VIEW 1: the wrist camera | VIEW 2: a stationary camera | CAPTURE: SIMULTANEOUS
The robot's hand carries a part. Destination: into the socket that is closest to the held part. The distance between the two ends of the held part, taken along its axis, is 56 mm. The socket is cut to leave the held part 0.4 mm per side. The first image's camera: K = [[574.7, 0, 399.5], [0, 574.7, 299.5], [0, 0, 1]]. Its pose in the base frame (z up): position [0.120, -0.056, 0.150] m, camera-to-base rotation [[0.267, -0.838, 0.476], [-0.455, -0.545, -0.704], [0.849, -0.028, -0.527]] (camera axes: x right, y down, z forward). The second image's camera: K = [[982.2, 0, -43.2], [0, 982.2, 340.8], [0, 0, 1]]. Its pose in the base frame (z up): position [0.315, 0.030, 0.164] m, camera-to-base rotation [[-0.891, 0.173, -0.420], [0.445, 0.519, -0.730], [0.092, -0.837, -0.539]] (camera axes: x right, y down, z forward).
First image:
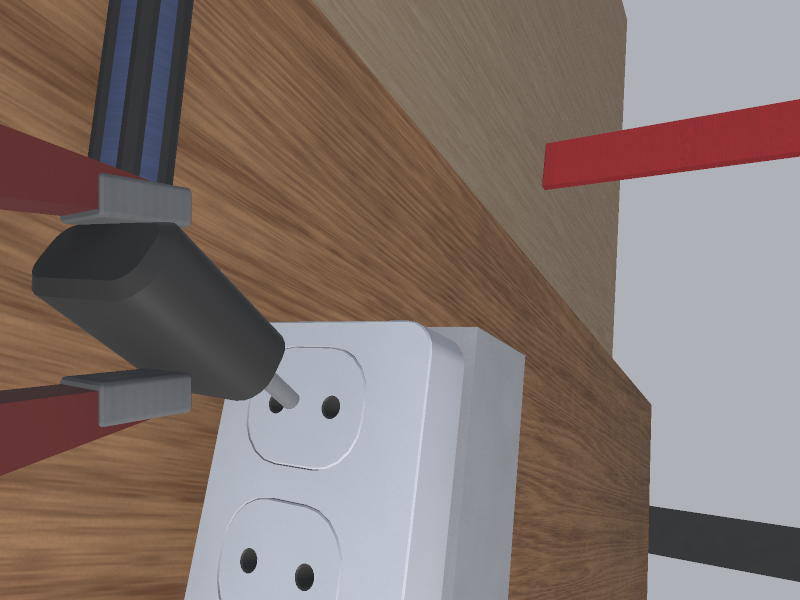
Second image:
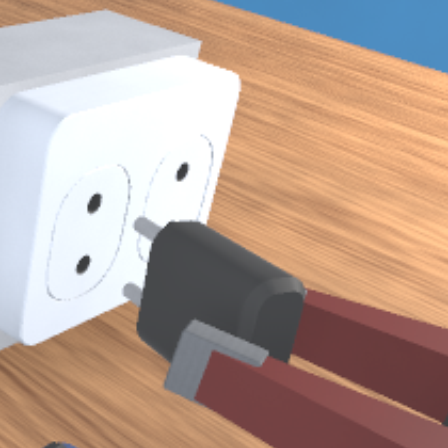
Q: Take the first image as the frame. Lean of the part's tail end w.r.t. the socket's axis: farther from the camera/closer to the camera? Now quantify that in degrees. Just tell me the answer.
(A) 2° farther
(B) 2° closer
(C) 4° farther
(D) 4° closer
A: D
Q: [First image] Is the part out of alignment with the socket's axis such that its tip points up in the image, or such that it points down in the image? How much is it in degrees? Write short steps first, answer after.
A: Tip at x=262, y=396
50 mm back along its center line: x=116, y=270
If it were straight, that would be at x=60, y=355
The difference has a component of 95.7 px up in the image
At about 5.63 px/mm, that's 95.7 / 5.63 = 17.0 mm
Its tail end leans asin(17.0 / 50) = 20° that way, so its tip points down in the image
Answer: 20° down
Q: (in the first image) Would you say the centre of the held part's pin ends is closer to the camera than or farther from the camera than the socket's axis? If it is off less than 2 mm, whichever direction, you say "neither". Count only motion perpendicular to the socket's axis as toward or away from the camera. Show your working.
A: The first image: tip at x=262, y=396, socket at x=303, y=404
The second image: tip at x=133, y=256, socket at x=88, y=234
Let g be the gap along the axis, d the offset away from the first image's camera, and s the offset downward in the first image
s ≈ 0.1 mm
In the first image it looks 10.2 mm out along the axis: 0.66 g + 0.75 d = 10.2
In the second image it looks -0.2 mm across the axis (down is positive): 0.9 d - 0.43 s = -0.2
Solving: g = 15.7 mm, d = -0.2 mm
Answer: neither
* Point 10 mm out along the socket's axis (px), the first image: x=277, y=399
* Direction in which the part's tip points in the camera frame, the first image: [0.36, 0.59, 0.72]
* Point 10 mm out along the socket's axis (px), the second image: x=116, y=249
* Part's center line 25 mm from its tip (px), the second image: x=189, y=295
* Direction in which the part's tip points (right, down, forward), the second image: [-0.41, -0.45, 0.80]
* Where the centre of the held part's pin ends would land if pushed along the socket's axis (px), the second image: x=89, y=234
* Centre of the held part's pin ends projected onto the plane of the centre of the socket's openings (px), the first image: x=303, y=405
